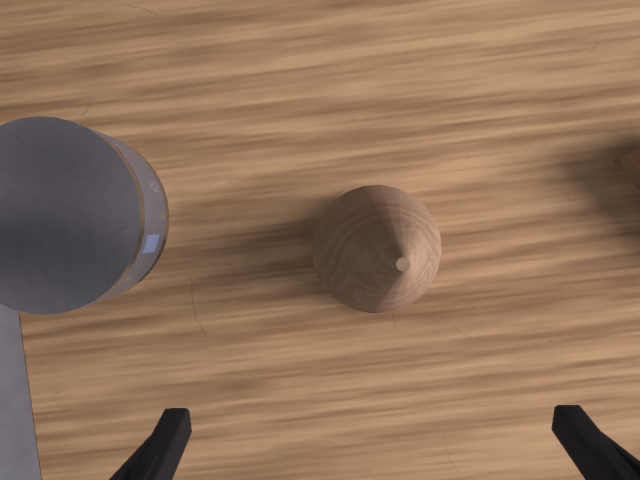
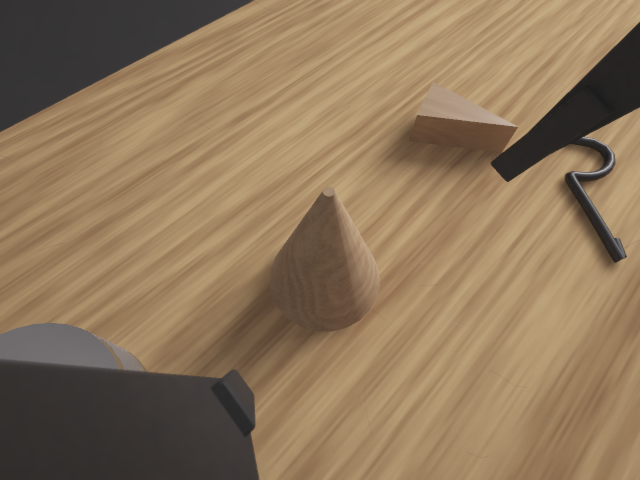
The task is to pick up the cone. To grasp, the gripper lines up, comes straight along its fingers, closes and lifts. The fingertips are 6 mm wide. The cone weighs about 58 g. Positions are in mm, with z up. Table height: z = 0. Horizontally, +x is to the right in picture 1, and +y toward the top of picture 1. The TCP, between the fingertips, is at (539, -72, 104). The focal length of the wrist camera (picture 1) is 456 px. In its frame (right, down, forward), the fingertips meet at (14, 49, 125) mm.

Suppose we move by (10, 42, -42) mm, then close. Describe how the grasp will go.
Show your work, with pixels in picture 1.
Open fingertips: (253, 258) and (527, 254)
Their height above the table: 62 mm
Way in: clear.
The fingers overlap it by 22 mm from their tips.
Width at the pads: 19 mm
Once gripped, the pads press on it about 20° from head-on.
Weight: about 58 g
Center of mass: (381, 252)
The pads can hold that.
Answer: It's held firmly, and lifts cleanly.
